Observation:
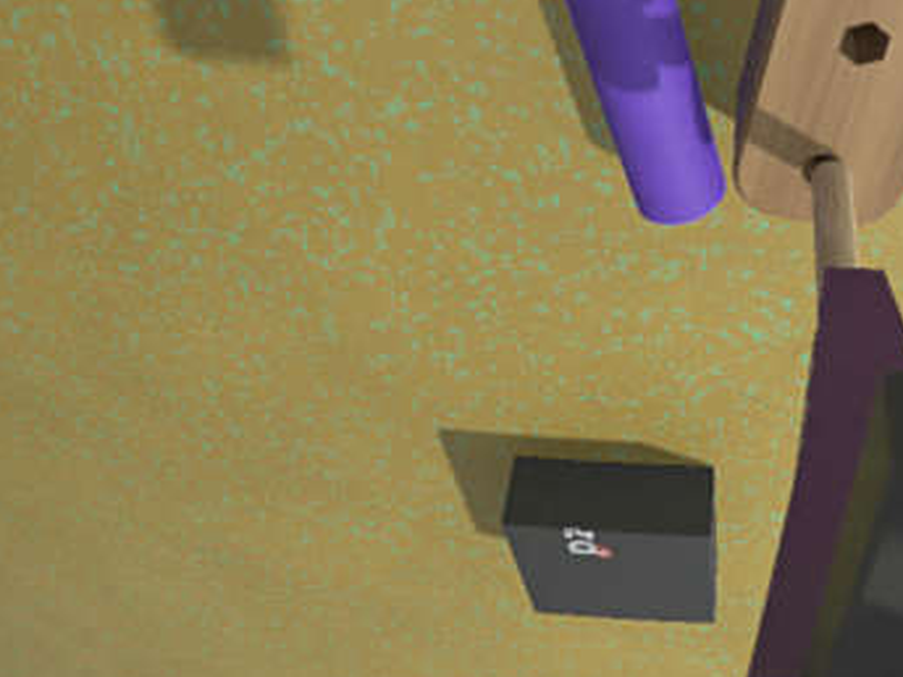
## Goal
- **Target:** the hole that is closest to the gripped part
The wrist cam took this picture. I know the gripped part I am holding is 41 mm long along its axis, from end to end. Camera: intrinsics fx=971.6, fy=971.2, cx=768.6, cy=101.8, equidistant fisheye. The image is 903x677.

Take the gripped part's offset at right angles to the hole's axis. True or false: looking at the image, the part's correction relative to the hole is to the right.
False

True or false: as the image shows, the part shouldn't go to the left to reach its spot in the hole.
False
